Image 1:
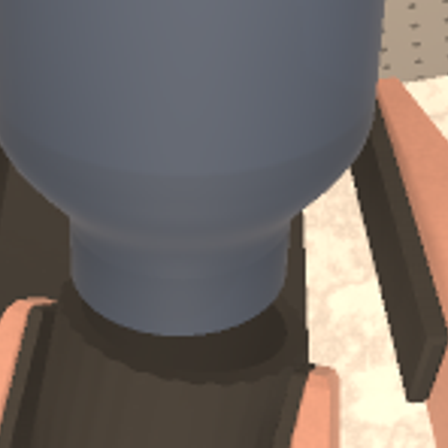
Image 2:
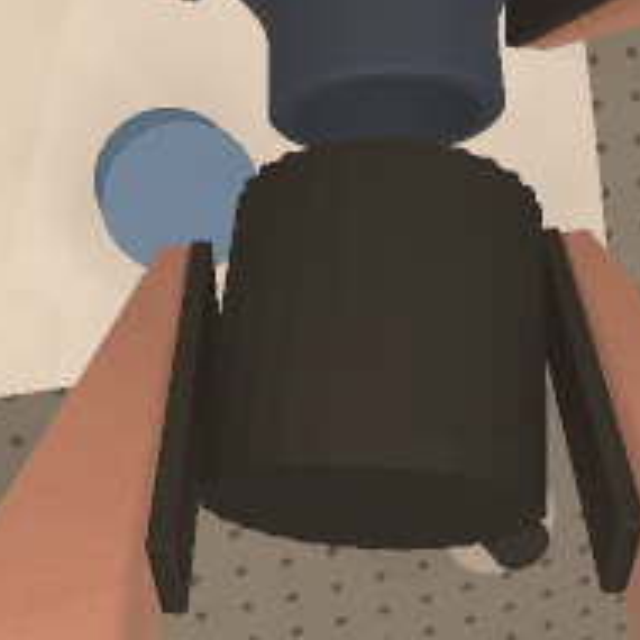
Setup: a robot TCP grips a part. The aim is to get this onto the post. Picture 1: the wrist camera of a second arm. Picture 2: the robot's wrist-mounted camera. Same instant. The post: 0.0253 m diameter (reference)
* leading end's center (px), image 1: (184, 313)
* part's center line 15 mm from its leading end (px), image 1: (162, 402)
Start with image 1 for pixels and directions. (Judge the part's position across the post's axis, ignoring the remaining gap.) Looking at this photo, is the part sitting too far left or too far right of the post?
It's sitting too far right.
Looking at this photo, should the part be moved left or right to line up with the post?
It should be moved left.
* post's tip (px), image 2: (387, 118)
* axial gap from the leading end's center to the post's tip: 10.4 mm
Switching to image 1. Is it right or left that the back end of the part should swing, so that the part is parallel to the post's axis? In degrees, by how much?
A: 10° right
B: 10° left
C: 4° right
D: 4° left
A
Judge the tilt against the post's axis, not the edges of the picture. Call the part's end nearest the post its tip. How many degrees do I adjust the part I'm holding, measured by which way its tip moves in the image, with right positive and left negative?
-10°
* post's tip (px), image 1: (178, 268)
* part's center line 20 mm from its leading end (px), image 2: (377, 397)
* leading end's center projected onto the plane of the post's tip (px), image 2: (384, 129)
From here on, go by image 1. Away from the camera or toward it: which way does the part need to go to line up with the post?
toward
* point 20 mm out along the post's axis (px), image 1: (176, 379)
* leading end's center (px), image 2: (389, 220)
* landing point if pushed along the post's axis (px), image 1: (186, 253)
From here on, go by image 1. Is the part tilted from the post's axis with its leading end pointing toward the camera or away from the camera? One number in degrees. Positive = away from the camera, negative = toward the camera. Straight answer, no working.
11
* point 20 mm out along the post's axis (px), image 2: (396, 302)
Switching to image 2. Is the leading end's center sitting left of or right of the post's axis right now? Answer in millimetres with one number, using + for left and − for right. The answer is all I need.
0.3
